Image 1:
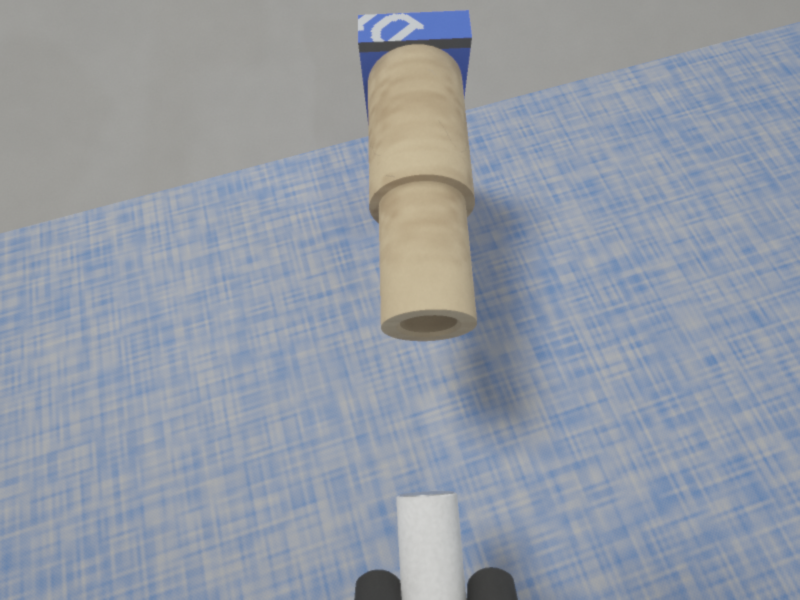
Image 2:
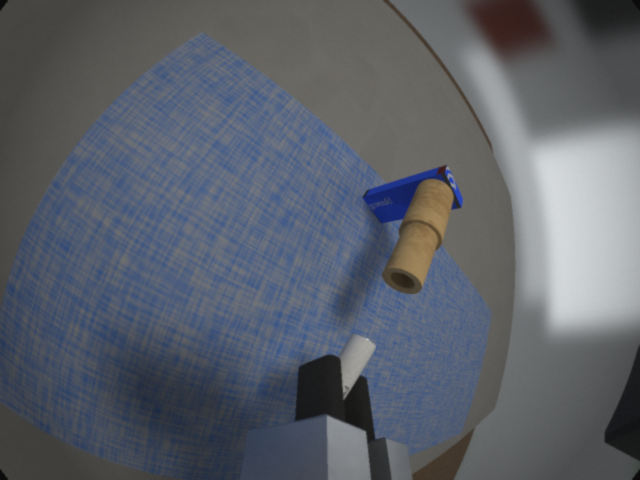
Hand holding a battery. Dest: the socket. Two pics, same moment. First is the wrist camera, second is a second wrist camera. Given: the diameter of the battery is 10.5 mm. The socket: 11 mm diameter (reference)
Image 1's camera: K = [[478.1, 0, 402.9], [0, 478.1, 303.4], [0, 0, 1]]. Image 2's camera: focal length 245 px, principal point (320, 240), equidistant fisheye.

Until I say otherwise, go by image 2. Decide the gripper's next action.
Swing the battery's rear end 3° closer to the camera, pivoting on its tip. Move the battery 3 mm right. Then slide it straight in.
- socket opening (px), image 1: (428, 326)
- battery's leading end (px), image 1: (426, 493)
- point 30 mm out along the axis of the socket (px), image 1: (438, 496)
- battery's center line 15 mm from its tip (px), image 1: (433, 591)
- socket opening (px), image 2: (401, 281)
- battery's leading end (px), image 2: (364, 340)
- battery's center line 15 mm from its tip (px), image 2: (343, 374)
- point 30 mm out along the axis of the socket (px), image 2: (371, 345)
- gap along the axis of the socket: 29 mm
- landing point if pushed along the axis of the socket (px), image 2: (394, 278)
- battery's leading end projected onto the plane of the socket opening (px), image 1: (418, 331)
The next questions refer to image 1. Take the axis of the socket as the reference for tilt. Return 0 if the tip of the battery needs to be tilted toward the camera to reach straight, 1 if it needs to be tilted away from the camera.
1
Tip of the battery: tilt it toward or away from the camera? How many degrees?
Away, 4°
